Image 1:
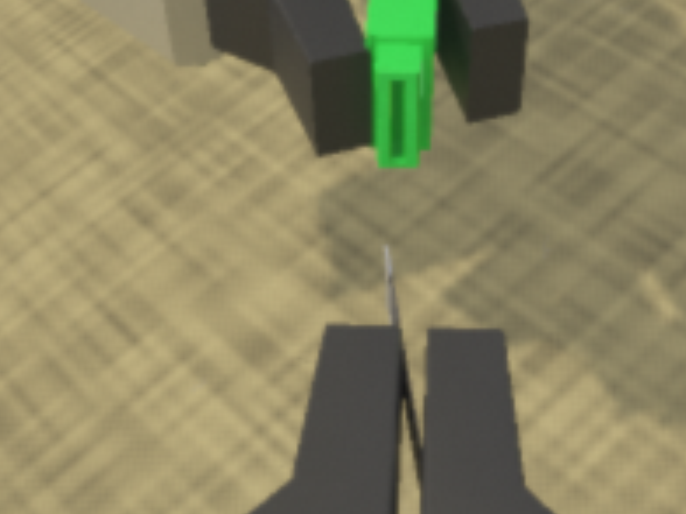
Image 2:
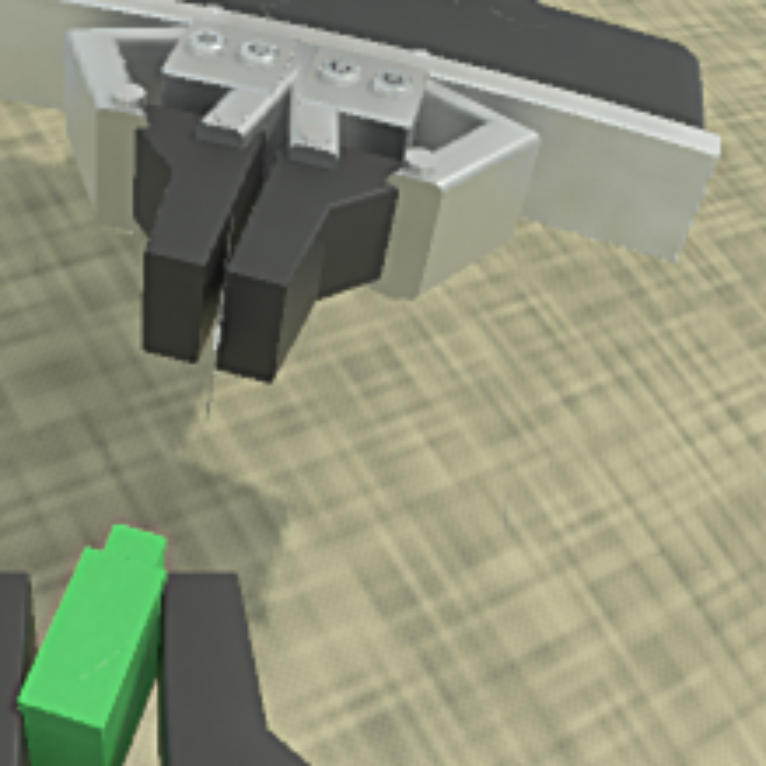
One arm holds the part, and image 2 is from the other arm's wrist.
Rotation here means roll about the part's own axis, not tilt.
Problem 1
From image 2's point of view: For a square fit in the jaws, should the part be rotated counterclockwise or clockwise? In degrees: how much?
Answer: 1 degree counterclockwise

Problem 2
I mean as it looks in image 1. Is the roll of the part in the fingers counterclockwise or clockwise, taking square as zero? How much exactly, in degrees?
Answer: 1 degree counterclockwise
